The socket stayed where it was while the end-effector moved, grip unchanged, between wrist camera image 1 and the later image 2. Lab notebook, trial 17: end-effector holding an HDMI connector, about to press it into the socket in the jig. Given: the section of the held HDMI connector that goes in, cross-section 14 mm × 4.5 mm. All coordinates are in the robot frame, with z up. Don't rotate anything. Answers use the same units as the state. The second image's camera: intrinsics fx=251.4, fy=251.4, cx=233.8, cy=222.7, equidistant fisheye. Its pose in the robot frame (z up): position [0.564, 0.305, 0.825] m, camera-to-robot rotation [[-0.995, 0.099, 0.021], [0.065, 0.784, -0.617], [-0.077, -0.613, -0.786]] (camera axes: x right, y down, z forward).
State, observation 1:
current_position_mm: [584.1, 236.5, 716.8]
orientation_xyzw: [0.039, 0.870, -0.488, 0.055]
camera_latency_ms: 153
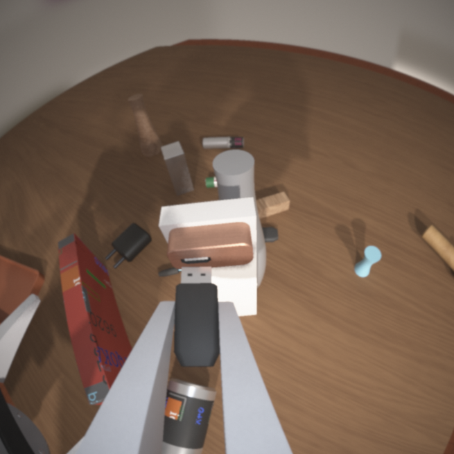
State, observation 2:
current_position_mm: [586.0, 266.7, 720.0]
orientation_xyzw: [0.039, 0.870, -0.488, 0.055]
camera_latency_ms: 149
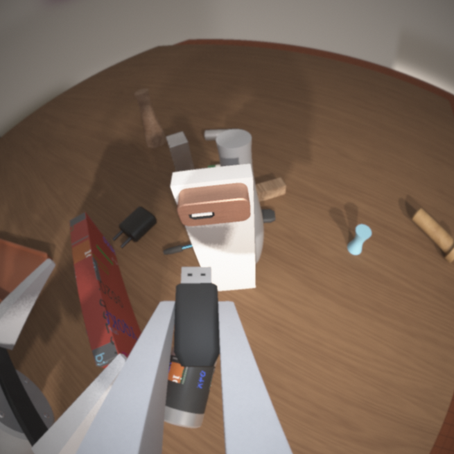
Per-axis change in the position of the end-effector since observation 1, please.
[1.9, 30.2, 3.2]
